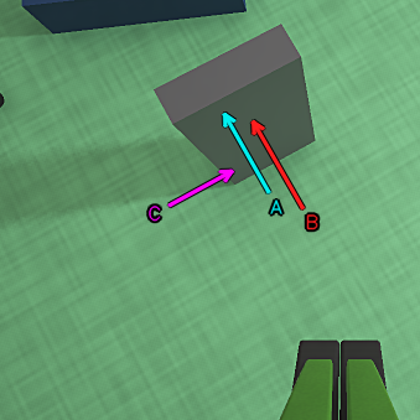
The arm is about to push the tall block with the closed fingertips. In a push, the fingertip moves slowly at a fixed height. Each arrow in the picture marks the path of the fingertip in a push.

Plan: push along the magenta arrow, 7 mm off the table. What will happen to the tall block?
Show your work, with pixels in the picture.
The push goes from [169, 205] to [231, 171].
In the picture, it goes mostly right.
The center of mass is at [253, 121]. Projected to the push's height, it's at [267, 148].
The push's line passes through the center of mass.
Pushing right, through the center of mass, slides it with almost no turn.
Answer: It slides along with almost no turn.
